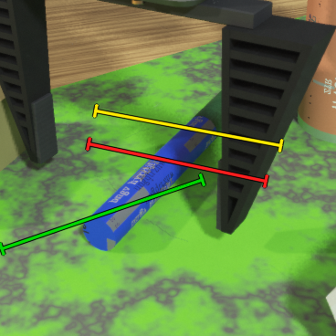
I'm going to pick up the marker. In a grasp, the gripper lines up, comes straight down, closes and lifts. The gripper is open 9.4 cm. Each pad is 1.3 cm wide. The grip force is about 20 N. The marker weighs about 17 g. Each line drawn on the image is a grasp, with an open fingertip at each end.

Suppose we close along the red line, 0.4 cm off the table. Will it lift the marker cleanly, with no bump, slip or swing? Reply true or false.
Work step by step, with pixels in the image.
Open fingertips: (88, 143) and (265, 181)
Way in: clear.
The fingers overlap it by 1.2 cm from their tips.
Width at the pads: 1.6 cm
Once gripped, the pads press on it head-on.
Weight: about 17 g
Center of mass: (176, 156), 0.1 cm horizontally from the middle of where it's gripped
The pads can hold that.
Answer: true
